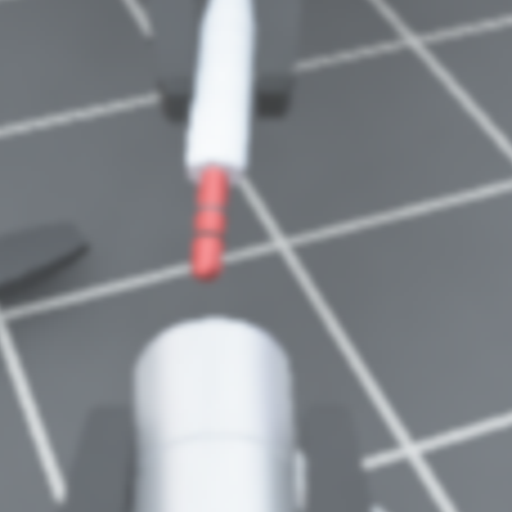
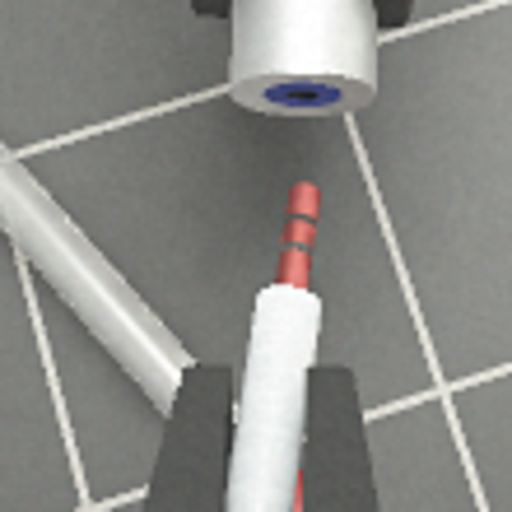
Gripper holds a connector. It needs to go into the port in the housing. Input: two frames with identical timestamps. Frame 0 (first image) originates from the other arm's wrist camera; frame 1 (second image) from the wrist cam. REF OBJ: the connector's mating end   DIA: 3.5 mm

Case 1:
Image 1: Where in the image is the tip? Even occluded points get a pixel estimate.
[205, 276]
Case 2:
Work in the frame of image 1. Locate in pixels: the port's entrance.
[212, 375]
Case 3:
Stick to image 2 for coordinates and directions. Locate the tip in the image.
[306, 189]
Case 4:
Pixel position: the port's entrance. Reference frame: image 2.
[303, 94]
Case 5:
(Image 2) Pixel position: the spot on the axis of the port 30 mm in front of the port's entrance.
[298, 361]
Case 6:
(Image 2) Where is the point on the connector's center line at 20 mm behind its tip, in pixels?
[281, 355]
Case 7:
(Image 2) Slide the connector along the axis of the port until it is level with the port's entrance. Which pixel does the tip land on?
[307, 85]
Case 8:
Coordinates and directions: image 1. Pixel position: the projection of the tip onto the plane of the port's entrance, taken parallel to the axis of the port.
[207, 354]
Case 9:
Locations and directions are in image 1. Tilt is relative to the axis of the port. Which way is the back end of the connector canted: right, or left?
It's canted right.
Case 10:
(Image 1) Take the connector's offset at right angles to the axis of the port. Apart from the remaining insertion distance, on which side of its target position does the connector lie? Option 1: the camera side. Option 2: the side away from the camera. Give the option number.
1
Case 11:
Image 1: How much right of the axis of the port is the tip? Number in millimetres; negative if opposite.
-0.5
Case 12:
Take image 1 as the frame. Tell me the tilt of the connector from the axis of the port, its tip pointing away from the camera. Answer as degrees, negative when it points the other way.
18
